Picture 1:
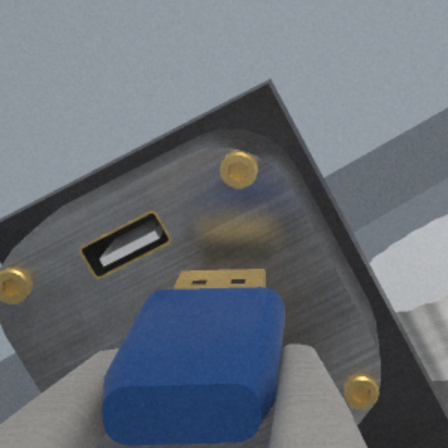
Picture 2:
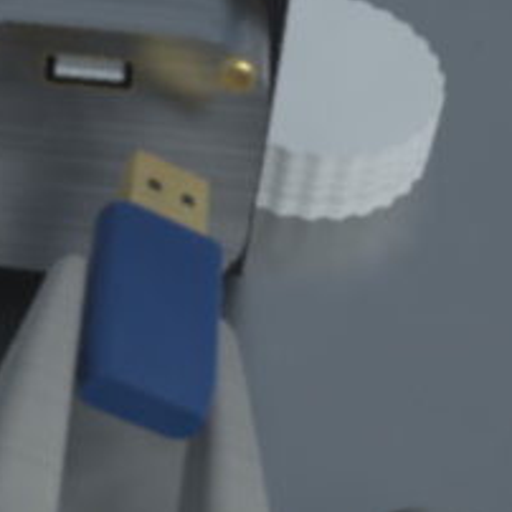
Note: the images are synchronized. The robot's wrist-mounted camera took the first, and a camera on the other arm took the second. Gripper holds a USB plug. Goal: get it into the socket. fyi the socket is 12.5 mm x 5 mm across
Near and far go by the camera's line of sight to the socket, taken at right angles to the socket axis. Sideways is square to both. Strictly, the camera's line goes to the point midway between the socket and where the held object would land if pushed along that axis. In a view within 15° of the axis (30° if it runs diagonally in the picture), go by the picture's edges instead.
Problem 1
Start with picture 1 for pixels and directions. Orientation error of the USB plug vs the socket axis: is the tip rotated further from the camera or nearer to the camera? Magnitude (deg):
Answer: 0°

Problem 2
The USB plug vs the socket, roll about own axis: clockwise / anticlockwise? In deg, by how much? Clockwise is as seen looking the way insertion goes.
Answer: Clockwise, 26°

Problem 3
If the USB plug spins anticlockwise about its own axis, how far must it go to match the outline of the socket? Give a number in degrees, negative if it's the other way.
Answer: 26

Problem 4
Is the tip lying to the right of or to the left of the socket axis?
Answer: Right
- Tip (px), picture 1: (223, 284)
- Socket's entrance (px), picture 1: (125, 245)
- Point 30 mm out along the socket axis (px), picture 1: (74, 315)
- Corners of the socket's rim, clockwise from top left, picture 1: (80, 249), (153, 211), (170, 240), (97, 277)
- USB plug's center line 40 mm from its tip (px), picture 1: (183, 409)
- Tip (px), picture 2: (165, 174)
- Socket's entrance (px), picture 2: (88, 72)
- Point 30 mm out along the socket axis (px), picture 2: (63, 223)
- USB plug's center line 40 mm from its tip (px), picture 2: (142, 401)
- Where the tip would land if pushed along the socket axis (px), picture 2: (169, 133)
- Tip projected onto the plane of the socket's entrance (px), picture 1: (229, 266)

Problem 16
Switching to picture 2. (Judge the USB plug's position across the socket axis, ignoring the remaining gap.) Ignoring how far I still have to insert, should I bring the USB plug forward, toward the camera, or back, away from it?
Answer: I should bring it forward.
